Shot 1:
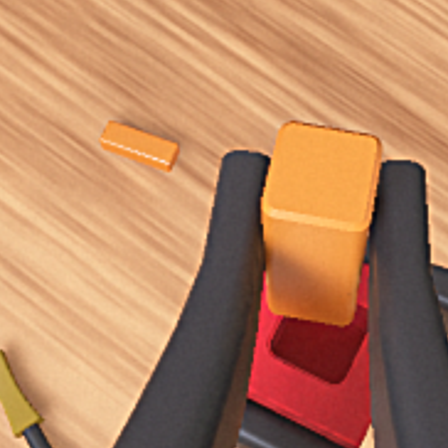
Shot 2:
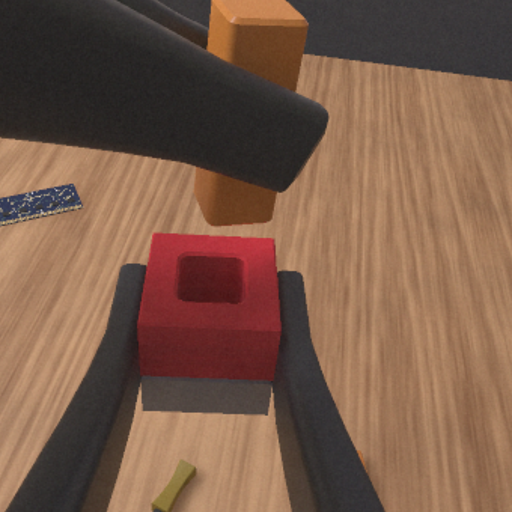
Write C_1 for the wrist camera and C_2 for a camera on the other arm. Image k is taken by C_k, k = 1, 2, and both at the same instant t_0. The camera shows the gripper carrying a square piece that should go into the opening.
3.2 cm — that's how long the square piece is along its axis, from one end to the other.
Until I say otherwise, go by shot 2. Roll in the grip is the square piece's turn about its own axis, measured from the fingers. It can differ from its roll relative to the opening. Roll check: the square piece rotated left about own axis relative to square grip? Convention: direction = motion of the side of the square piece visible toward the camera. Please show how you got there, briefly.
Across its tip, its midline runs from (203, 209) to (260, 205)
Square in the fingers, that would run from (204, 211) to (258, 203)
So it's rolled about 7° left
So: Yes
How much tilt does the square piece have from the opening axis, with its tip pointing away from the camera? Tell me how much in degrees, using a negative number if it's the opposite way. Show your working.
If it were straight, the square piece would be seen about 53° from end-on
It's seen about 56° from end-on
Its back end leans 56 - 53 = 3° away from the camera, so its tip points toward the camera
So: -3
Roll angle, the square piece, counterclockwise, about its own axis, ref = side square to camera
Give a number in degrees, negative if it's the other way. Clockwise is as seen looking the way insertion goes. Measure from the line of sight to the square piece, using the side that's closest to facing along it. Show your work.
Across its tip, its midline runs from (203, 209) to (260, 205)
Square to the camera, that would run from (202, 203) to (261, 211)
So it's rolled about 20° counterclockwise
So: 20
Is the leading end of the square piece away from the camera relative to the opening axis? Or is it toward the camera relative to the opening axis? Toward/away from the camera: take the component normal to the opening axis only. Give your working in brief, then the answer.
Shot 2: tip at (231, 207), opening at (212, 276)
Shot 1: tip at (316, 279), opening at (322, 330)
Let g be the gap along the axis, d the offset away from shot 2's camera, and s the offset to the right in shot 2
s ≈ 2.6 mm
In shot 2 it looks 11.2 mm out along the axis: 0.72 g + 0.69 d - 0.01 s = 11.2
In shot 1 it looks -2.3 mm across the axis (right is positive): -0.98 d + 0.22 s = -2.3
Solving: g = 12.8 mm, d = 2.9 mm
So: Away
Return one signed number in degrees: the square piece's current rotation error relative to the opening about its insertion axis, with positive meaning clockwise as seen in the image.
-16
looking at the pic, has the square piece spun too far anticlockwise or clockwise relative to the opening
anticlockwise
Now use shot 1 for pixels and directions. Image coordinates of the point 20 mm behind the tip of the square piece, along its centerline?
(320, 218)
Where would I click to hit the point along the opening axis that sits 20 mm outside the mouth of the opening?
(331, 294)
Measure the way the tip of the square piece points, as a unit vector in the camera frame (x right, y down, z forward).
[-0.07, 0.52, 0.85]
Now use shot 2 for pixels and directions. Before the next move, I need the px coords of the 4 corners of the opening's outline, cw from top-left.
(181, 252), (245, 255), (245, 302), (176, 299)
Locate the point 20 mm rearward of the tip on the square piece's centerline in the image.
(248, 91)
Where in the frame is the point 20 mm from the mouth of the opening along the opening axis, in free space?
(216, 179)
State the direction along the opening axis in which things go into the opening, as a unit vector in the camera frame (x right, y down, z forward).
[-0.06, 0.77, 0.63]
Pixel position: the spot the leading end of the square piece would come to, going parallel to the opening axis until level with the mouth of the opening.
(227, 265)
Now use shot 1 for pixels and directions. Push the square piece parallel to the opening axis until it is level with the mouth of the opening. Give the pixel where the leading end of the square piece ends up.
(311, 303)
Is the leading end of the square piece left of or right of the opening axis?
Left
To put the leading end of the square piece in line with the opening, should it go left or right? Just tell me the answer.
Right
